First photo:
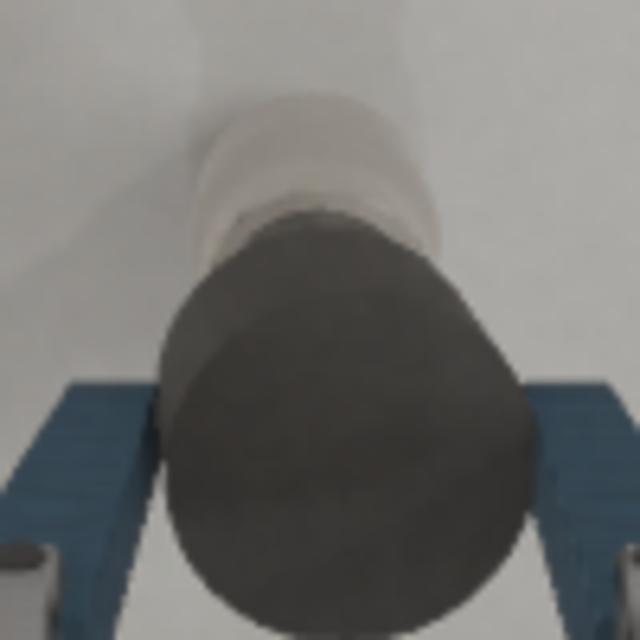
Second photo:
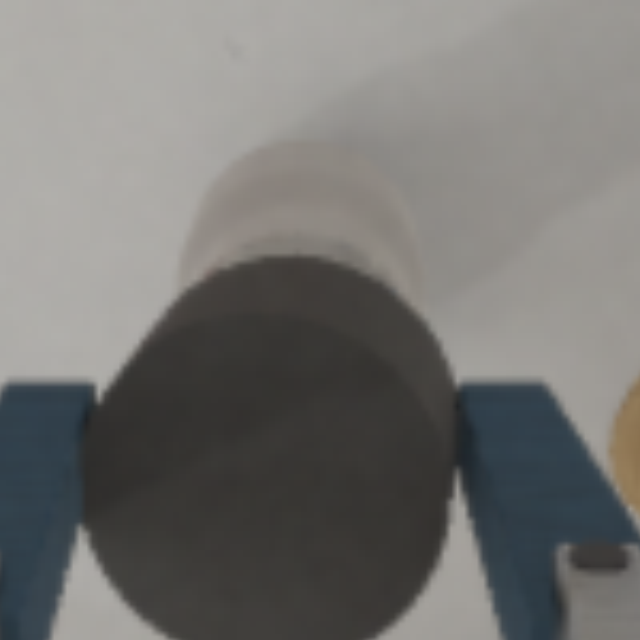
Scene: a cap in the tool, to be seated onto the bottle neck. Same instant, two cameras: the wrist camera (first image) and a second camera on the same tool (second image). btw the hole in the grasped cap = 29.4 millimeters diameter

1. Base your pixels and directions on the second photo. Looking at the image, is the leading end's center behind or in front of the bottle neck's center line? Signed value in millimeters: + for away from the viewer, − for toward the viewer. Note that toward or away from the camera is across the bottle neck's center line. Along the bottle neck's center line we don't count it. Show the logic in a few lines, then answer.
The second photo: leading end at (293, 417), bottle neck at (297, 349)
The first photo: leading end at (322, 388), bottle neck at (318, 305)
Let g be the gap along the axis, d the offset away from the second photo's camera, and s the offset to the right in the second photo
s ≈ -0.1 mm
In the second photo it looks 6.8 mm out along the axis: 0.26 g + 0.96 d = 6.8
In the first photo it looks 8.4 mm out along the axis: 0.27 g - 0.96 d - 0.09 s = 8.4
Solving: g = 28.7 mm, d = -0.7 mm
Answer: -0.7
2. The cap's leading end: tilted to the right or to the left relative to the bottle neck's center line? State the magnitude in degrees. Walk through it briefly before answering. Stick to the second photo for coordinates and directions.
Leading end at (293, 417)
20 mm back along its center line: (267, 481)
If it were straight, that would be at (289, 482)
The difference has a component of 21.8 px to the left
At about 10.99 px/mm, that's 21.8 / 10.99 = 2.0 mm
Its rear end leans asin(2.0 / 20) = 6° that way, so its leading end points to the right
Answer: 6 degrees right
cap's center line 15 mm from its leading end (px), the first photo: (341, 439)
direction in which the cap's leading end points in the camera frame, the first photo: [-0.12, -0.31, 0.94]
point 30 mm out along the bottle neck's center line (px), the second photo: (293, 428)
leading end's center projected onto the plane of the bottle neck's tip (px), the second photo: (297, 343)
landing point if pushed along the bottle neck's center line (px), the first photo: (318, 311)
